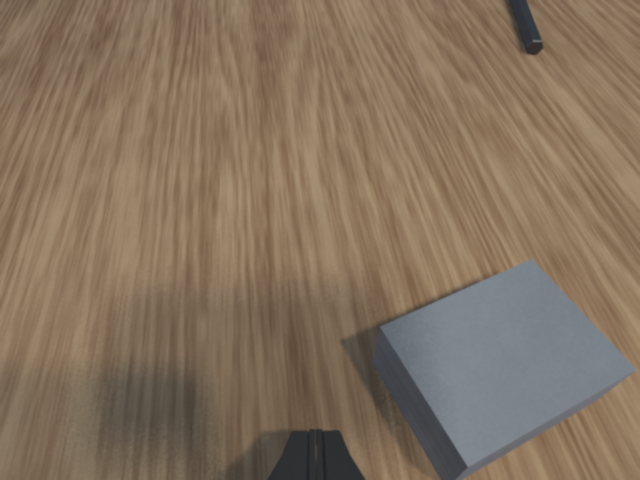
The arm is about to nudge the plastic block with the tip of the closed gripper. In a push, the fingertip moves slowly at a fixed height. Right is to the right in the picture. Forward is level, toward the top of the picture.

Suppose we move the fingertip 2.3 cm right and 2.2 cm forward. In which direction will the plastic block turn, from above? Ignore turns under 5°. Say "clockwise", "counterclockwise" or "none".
clockwise
